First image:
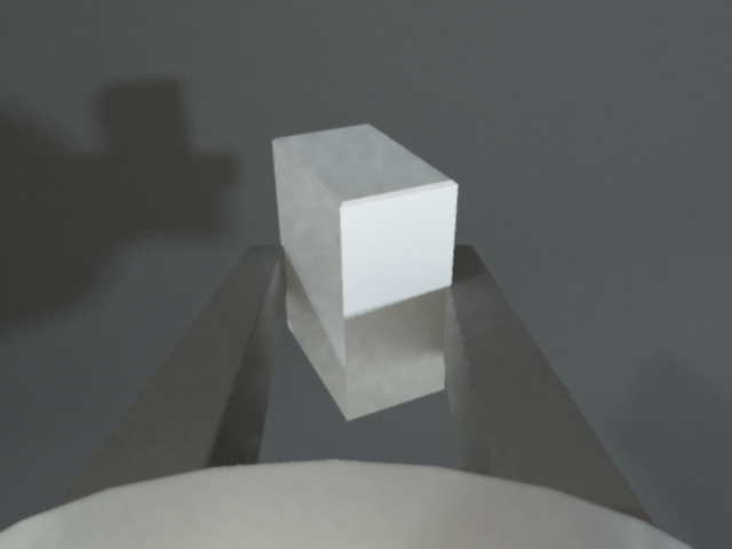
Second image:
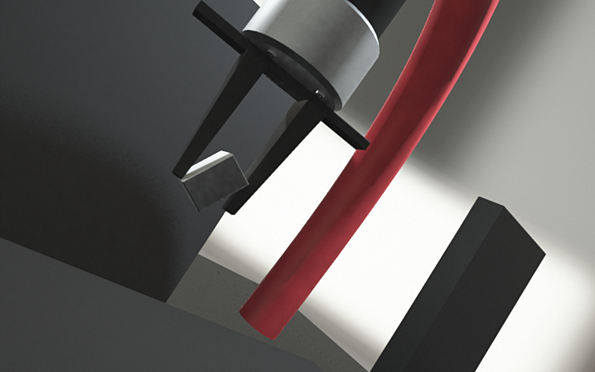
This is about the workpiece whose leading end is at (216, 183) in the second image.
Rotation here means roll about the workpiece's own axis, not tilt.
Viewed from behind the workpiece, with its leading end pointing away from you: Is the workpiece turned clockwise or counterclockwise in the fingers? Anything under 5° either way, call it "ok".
Counterclockwise
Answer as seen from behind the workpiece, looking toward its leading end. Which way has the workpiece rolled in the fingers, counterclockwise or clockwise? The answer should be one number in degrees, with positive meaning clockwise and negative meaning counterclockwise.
-25
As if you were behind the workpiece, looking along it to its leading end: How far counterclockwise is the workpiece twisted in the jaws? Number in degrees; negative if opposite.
25
